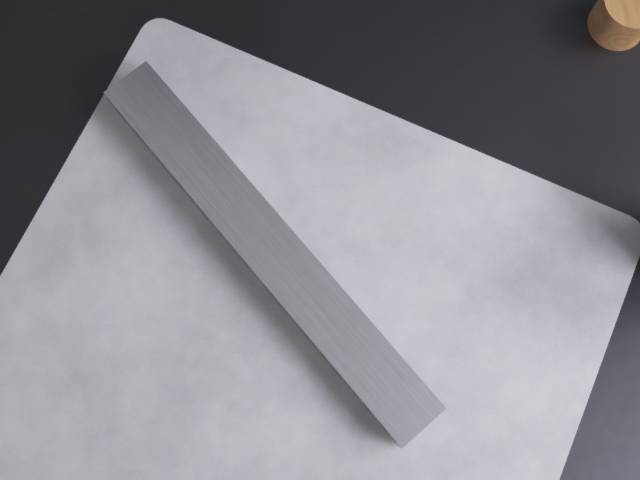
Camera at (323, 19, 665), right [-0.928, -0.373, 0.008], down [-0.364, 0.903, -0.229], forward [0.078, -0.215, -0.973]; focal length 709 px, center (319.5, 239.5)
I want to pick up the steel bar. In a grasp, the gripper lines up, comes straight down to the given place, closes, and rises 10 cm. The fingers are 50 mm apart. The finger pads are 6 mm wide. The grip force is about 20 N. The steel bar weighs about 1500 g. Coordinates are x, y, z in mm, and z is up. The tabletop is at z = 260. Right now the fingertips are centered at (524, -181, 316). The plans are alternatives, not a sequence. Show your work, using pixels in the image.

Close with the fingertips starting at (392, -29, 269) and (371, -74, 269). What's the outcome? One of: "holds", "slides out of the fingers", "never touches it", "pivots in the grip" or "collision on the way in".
Open fingertips: (232, 279) and (297, 221)
Their height above the table: 9 mm
Way in: clear.
The fingers overlap it by 14 mm from their tips.
Width at the pads: 31 mm
Once gripped, the pads press on it head-on.
Weight: about 1500 g
Center of mass: (267, 247), 1 mm horizontally from the middle of where it's gripped
The pads can hold that.
Answer: holds

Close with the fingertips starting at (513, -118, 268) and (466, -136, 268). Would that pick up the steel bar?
Open fingertips: (108, 73) and (191, 73)
Their height above the table: 8 mm
Way in: clear.
The fingers overlap it by 15 mm from their tips.
They meet a corner or a slope.
That's too steep for friction to hold.
Answer: No

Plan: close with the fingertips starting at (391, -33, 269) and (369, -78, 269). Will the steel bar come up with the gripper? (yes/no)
Open fingertips: (237, 274) and (302, 216)
Their height above the table: 9 mm
Way in: clear.
The fingers overlap it by 14 mm from their tips.
Width at the pads: 31 mm
Once gripped, the pads press on it head-on.
Weight: about 1500 g
Center of mass: (267, 247), 1 mm horizontally from the middle of where it's gripped
The pads can hold that.
Answer: yes

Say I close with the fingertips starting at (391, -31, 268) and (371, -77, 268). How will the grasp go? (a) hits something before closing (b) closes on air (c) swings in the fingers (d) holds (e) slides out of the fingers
Open fingertips: (235, 277) and (298, 218)
Their height above the table: 8 mm
Way in: clear.
The fingers overlap it by 15 mm from their tips.
Width at the pads: 31 mm
Once gripped, the pads press on it about 5° from head-on.
Weight: about 1500 g
Center of mass: (267, 247), 1 mm horizontally from the middle of where it's gripped
The pads can hold that.
Answer: d
